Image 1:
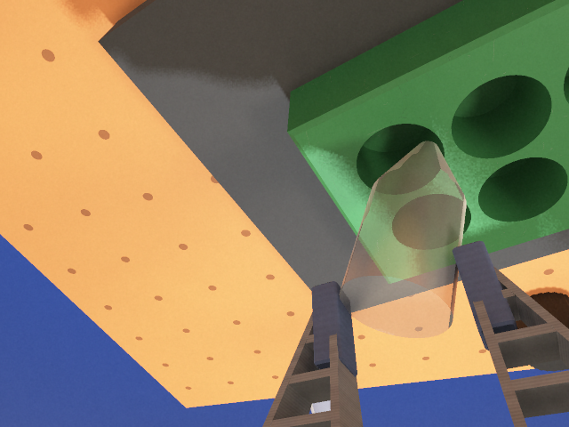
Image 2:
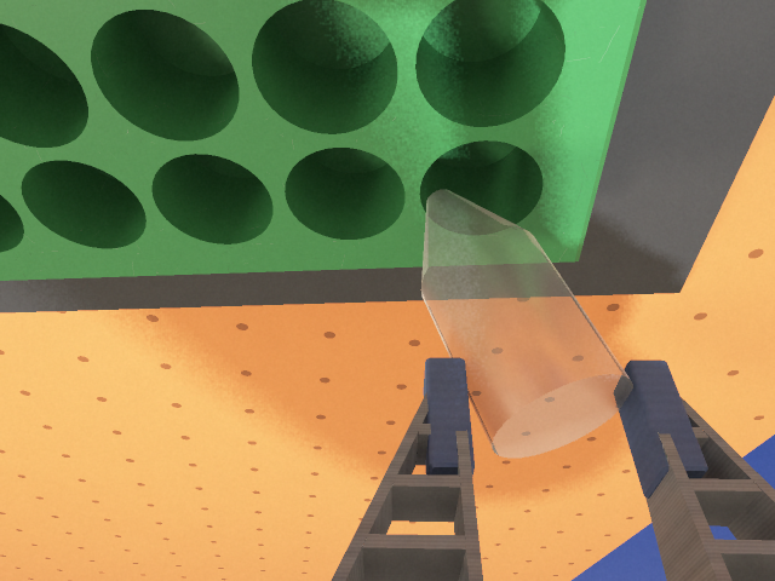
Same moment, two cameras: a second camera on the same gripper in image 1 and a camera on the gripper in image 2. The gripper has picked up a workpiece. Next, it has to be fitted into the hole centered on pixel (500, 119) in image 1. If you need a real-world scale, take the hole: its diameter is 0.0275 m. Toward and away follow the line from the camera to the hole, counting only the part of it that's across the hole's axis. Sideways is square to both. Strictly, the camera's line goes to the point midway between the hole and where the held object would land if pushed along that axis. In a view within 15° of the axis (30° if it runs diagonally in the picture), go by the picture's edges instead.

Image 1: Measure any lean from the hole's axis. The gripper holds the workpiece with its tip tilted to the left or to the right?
The tip is tilted to the right.

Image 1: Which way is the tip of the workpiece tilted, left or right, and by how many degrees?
Right, 18.5 degrees

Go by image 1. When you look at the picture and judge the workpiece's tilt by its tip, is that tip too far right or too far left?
The tip is too far right.

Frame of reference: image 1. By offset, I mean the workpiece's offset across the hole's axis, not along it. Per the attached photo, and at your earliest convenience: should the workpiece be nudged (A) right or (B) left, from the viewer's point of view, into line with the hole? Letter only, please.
A

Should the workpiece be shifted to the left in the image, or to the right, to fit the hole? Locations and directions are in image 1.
It should be shifted to the right.
